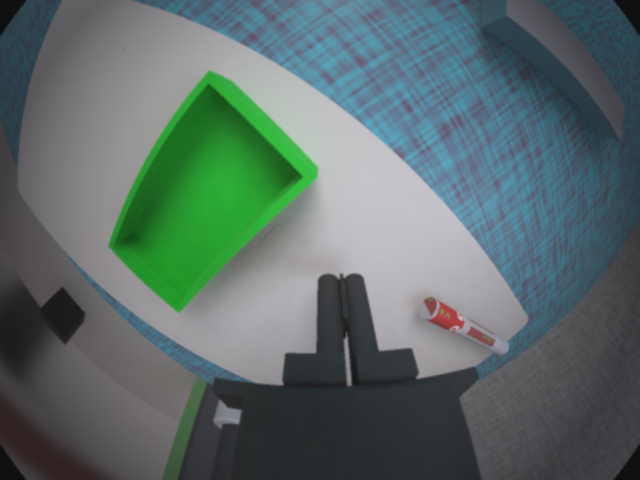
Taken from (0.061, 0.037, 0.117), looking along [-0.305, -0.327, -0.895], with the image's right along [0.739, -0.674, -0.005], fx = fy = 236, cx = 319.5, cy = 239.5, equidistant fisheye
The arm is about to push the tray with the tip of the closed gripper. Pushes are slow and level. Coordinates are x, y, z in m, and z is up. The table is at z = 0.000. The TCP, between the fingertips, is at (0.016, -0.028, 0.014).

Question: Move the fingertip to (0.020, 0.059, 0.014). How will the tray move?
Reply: It slides, and turns counterclockwise by about 35° (seen from above).

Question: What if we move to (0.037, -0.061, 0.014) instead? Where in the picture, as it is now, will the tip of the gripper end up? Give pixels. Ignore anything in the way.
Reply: (402, 296)

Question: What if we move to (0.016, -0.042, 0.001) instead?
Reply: (353, 284)
